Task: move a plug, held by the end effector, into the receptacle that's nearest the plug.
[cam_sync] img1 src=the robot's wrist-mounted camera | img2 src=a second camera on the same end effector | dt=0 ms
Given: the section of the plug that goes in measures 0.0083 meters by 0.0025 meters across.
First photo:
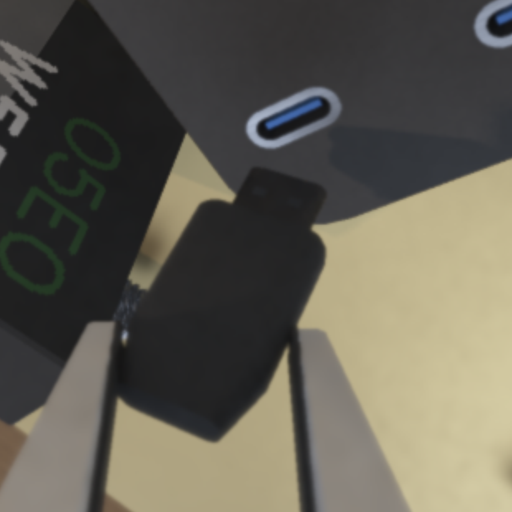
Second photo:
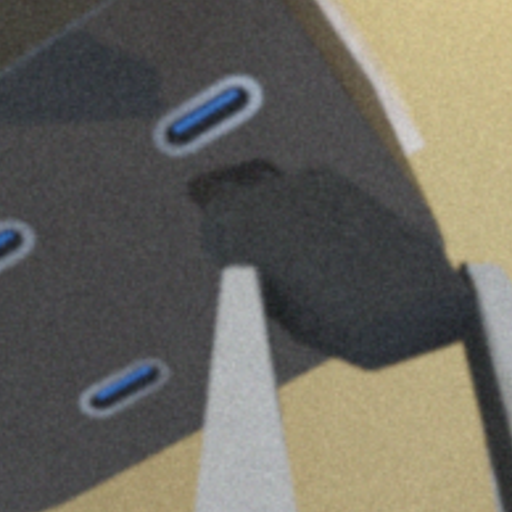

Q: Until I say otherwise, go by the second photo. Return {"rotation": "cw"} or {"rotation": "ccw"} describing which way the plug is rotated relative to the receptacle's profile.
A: {"rotation": "cw"}

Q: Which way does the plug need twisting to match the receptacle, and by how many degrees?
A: Counterclockwise, 34°

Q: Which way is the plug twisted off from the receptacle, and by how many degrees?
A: Clockwise, 34°

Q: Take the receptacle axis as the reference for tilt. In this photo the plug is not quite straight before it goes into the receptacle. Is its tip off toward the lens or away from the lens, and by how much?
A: Away from the lens, 6°

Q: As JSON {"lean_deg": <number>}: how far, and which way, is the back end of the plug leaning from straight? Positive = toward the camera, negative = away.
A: {"lean_deg": 6}

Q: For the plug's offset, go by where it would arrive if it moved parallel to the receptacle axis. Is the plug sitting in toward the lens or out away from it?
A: in

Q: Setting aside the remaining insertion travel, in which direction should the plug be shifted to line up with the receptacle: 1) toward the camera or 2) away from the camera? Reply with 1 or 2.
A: 2

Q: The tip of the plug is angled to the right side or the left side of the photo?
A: It is angled to the left side.

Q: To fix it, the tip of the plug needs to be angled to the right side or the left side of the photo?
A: It needs to be angled to the right side.

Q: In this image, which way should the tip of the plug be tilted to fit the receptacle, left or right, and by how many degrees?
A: Right, 20 degrees
